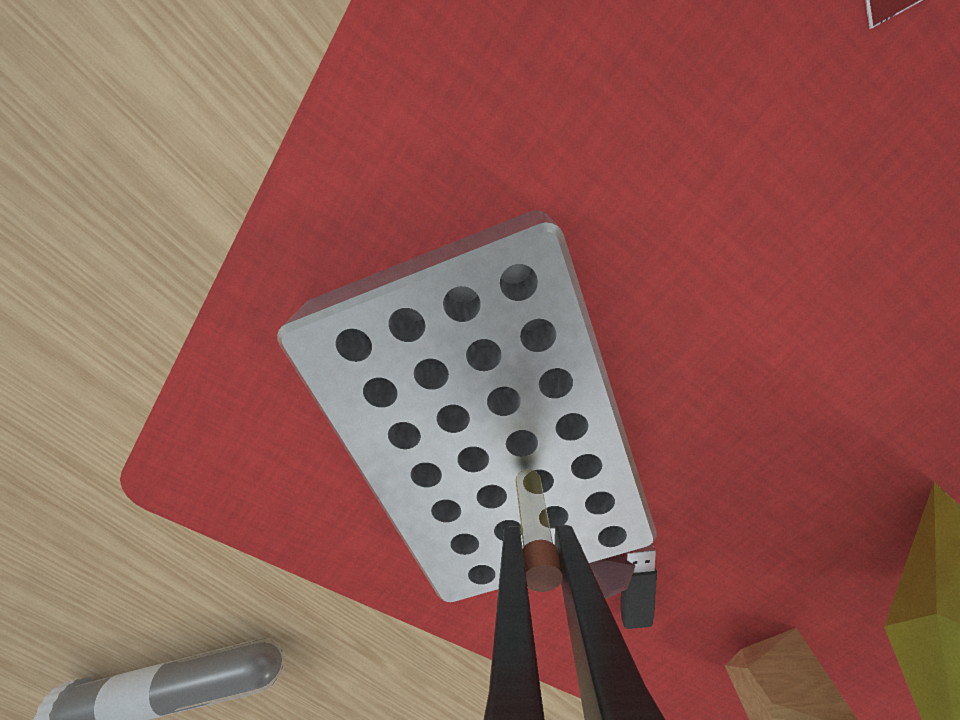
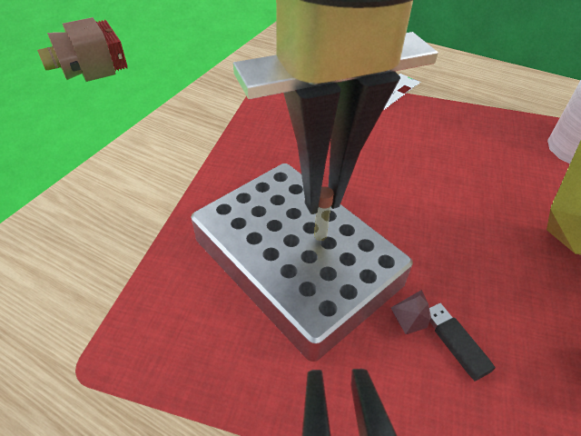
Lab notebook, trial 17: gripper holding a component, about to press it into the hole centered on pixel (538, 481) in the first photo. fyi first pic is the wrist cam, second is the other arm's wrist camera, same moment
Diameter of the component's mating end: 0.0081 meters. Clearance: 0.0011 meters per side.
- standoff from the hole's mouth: 3.2 mm

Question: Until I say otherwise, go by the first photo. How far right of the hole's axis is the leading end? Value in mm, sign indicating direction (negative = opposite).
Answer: -3.2

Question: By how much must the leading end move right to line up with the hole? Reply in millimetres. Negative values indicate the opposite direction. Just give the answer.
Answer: +3.2
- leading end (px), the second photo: [320, 236]
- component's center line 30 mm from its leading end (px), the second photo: [323, 203]
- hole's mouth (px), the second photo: [328, 243]
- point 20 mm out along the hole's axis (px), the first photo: [546, 526]
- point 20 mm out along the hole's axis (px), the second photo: [331, 221]
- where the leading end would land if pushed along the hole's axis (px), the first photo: [526, 471]
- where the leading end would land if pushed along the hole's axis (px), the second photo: [320, 239]
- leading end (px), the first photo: [527, 478]
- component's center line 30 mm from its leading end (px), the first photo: [539, 551]
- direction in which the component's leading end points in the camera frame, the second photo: [-0.01, 0.68, 0.74]

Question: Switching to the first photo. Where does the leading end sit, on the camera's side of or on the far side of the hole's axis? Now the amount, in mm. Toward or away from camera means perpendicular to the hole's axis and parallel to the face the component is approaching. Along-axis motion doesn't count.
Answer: camera's side, 5.0 mm
